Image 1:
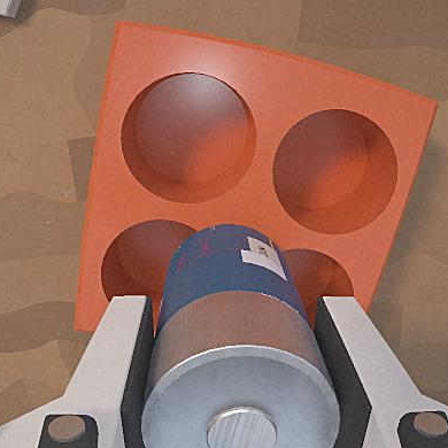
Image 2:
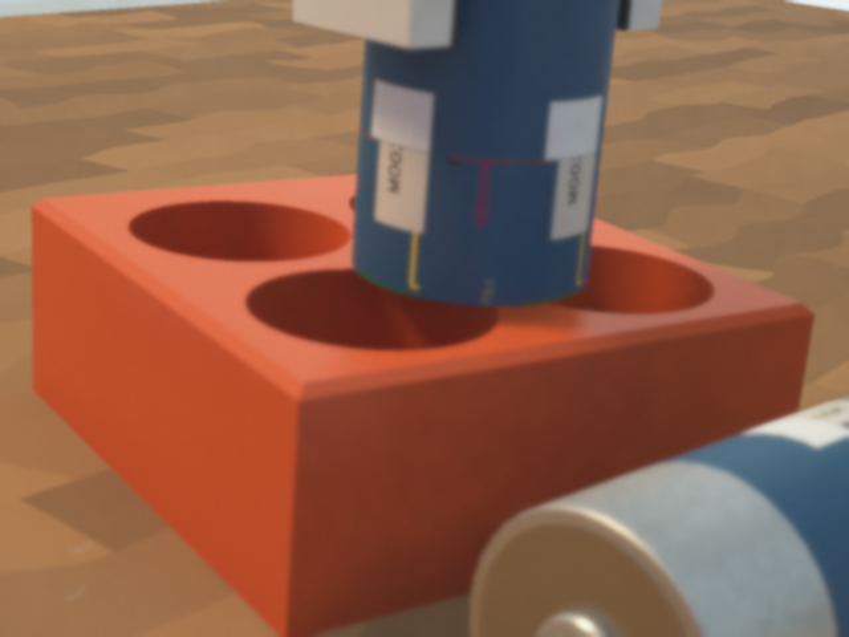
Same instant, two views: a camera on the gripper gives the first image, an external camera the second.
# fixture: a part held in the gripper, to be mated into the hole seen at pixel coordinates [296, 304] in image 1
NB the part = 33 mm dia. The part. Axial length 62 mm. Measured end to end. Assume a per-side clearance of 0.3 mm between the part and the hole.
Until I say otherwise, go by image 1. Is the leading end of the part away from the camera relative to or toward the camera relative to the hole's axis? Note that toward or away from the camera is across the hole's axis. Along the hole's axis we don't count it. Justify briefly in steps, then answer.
Image 1: tip at [227, 282], hole at [296, 304]
Image 2: tip at [468, 270], hole at [598, 276]
Let g be the gap along the axis, d the offset away from image 1's camera, and s the offset to the right in image 1
s ≈ -17.0 mm
In image 1 it looks -12.0 mm out along the axis: 0.47 g + 0.88 d + 0.11 s = -12.0
In image 2 it looks -1.1 mm out along the axis: 0.96 g - 0.1 d + 0.27 s = -1.1
Solving: g = 2.3 mm, d = -12.7 mm
So: toward
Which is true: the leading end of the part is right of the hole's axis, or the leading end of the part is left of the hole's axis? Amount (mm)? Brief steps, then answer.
Tip at [227, 282], hole at [296, 304]
Gap along the axis ≈ 2.2 mm
Pushed straight in, it lands at [227, 279]
Its miss has a component of 61.3 px left
Scale that way ≈ 3.61 px/mm
Offset = 61.3 / 3.61 = 17.0 mm
So: left, 17.0 mm
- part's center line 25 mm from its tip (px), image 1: [232, 326]
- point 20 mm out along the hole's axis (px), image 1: [309, 340]
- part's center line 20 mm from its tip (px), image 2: [481, 129]
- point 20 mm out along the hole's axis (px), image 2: [614, 141]
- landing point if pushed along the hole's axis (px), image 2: [467, 284]
